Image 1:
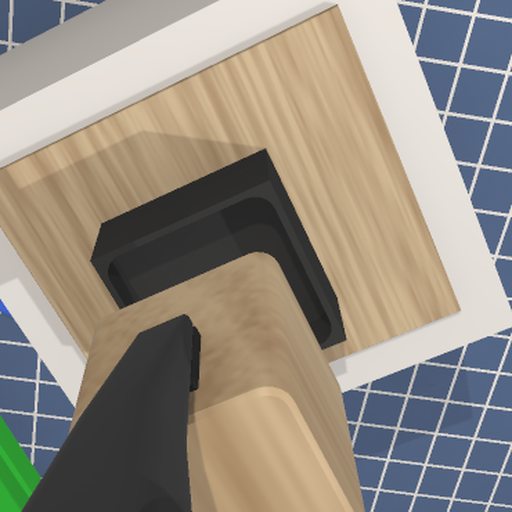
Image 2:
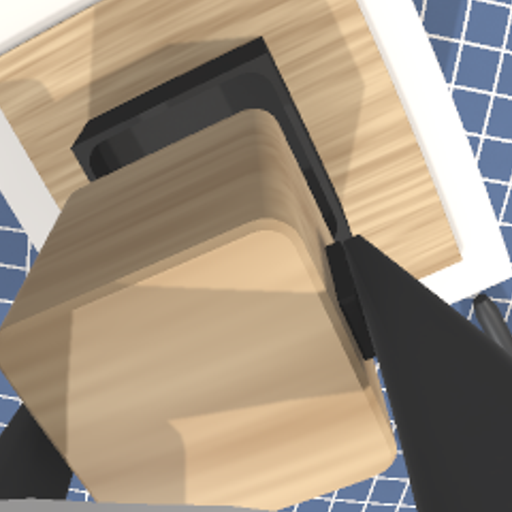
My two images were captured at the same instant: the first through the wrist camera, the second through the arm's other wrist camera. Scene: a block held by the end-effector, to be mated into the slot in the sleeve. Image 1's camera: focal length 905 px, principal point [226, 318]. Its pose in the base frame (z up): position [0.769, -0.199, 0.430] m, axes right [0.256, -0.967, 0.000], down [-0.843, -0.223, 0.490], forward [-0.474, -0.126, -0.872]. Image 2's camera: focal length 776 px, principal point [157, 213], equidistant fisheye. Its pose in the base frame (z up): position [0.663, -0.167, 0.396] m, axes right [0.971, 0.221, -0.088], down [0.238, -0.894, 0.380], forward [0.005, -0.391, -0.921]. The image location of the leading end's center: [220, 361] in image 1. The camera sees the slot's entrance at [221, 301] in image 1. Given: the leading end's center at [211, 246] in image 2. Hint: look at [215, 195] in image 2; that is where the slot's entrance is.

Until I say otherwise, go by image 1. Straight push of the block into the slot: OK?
Yes. It's lined up and straight, so slide it straight in.
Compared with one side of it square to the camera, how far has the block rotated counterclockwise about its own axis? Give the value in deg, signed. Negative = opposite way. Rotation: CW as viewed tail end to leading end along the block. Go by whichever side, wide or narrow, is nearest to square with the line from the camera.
+26
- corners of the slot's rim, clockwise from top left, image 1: [99, 264], [265, 189], [338, 337], [182, 399]
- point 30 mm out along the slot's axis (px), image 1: [220, 372]
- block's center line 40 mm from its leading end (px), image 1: [219, 489]
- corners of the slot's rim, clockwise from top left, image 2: [80, 151], [262, 63], [344, 237], [172, 310]
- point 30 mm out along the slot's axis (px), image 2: [211, 258]
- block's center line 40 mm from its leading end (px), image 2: [202, 377]
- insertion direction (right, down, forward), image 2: [0.09, -0.38, 0.92]
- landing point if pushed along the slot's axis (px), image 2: [214, 194]
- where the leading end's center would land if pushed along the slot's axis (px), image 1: [221, 302]
